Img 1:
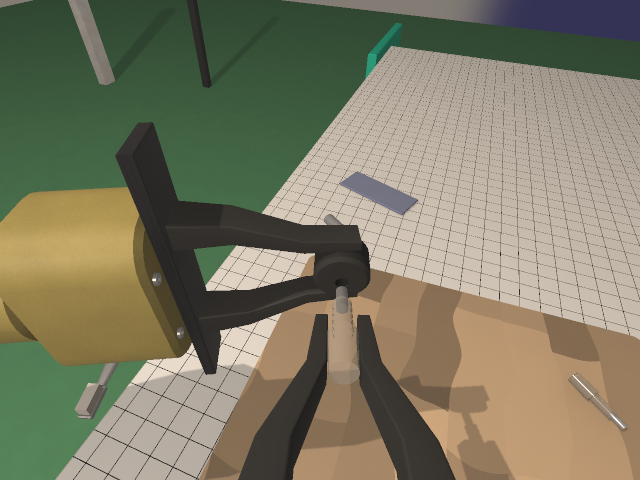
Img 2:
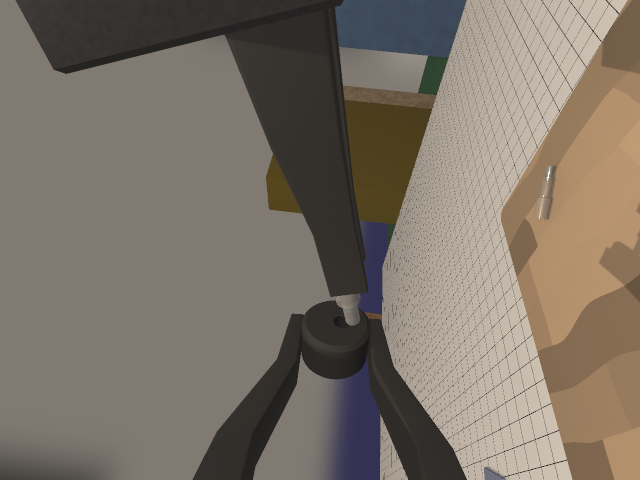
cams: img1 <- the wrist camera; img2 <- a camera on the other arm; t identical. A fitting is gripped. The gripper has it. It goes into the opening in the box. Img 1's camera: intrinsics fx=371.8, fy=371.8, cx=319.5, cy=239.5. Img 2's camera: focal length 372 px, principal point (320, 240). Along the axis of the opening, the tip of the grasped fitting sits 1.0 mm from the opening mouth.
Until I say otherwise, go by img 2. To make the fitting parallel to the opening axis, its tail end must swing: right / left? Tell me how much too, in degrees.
right, 14 deg
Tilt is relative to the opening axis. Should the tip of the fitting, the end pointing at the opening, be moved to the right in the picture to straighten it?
No
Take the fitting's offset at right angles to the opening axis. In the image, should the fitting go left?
Yes
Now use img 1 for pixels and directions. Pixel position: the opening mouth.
(342, 283)
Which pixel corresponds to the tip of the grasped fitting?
(341, 290)
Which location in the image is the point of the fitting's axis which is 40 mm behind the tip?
(343, 357)
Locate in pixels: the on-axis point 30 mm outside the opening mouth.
(342, 342)
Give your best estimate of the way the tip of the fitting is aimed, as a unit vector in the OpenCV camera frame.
[0.04, -0.45, 0.89]
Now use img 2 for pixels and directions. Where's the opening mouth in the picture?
(342, 321)
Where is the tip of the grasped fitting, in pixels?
(353, 320)
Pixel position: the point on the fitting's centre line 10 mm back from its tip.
(348, 299)
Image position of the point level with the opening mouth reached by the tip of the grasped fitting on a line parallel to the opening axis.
(352, 322)
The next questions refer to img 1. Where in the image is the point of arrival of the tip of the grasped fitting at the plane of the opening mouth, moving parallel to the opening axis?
(341, 289)
